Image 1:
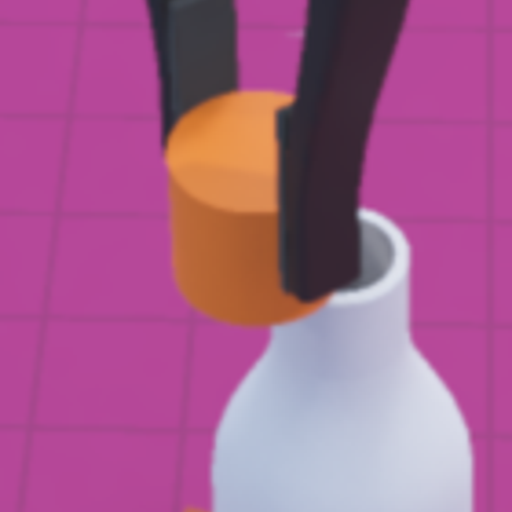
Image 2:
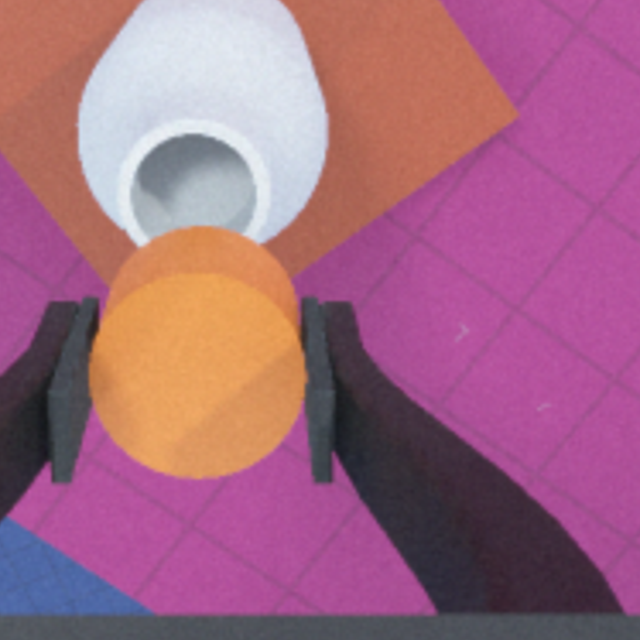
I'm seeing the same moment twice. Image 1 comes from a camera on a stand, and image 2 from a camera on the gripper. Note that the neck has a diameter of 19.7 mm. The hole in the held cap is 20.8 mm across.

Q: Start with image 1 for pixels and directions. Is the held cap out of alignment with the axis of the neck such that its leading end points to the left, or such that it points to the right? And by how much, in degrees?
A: 0°
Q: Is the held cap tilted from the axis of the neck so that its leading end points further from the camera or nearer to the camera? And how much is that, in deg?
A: 0°
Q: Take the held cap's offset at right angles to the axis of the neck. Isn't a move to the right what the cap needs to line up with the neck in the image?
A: Yes
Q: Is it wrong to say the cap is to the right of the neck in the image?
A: Yes
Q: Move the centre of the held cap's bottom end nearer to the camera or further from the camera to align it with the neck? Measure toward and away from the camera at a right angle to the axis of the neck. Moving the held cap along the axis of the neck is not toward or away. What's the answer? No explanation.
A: further
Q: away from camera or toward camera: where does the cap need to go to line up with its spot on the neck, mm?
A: away from camera, 9 mm
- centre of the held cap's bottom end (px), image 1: (259,266)
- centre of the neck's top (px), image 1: (339,253)
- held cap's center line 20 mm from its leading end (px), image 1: (255,162)
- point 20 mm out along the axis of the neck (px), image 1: (338,150)
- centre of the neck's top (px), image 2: (193,195)
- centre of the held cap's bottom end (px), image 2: (202,318)
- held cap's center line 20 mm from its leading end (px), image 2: (197,371)
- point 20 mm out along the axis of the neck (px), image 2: (187,233)
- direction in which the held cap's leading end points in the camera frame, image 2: [0.00, -0.25, 0.97]
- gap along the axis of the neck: 6 mm
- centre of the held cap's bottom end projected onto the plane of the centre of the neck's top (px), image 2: (203,303)
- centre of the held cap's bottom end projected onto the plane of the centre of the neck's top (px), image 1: (260,299)
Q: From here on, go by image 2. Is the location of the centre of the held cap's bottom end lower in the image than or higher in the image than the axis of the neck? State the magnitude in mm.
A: lower, 14 mm
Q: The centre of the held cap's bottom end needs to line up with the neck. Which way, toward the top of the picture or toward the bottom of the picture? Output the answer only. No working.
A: up
